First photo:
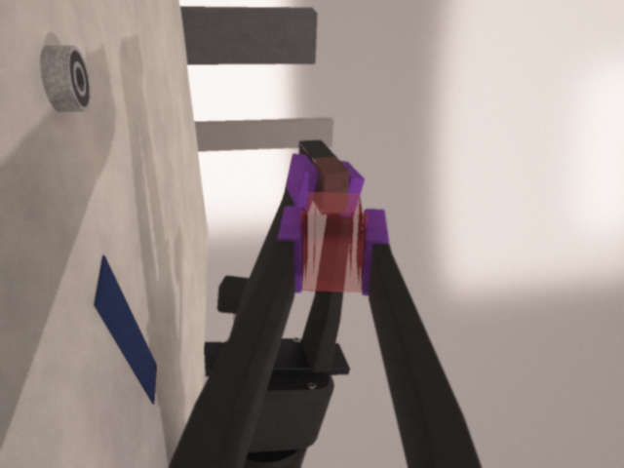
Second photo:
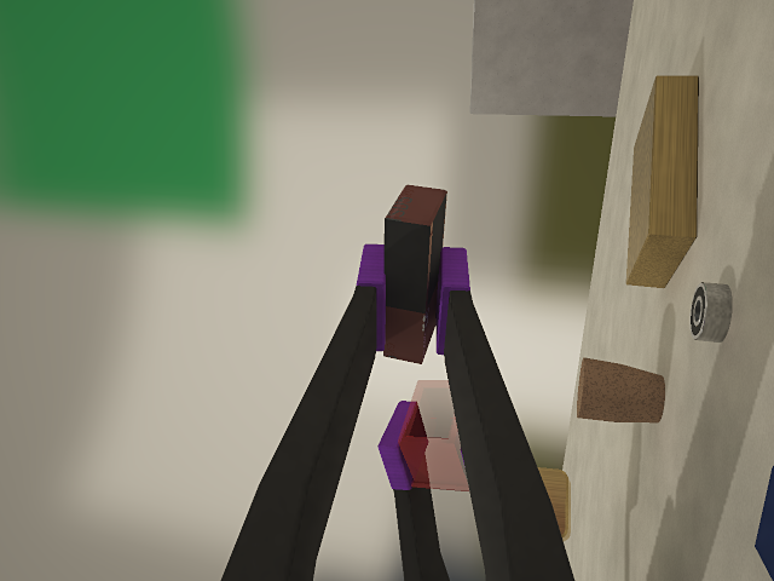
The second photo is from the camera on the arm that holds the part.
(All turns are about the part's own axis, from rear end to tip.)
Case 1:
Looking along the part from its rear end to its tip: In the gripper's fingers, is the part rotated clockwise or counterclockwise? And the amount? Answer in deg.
12.8° clockwise

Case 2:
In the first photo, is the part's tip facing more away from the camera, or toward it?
Toward

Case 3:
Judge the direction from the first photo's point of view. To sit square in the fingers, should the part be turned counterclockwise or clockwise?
Clockwise

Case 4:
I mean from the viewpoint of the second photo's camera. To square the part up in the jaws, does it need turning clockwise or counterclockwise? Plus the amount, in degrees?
12.8° counterclockwise

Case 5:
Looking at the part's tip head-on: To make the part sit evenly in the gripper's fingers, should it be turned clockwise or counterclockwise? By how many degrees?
12.8° clockwise
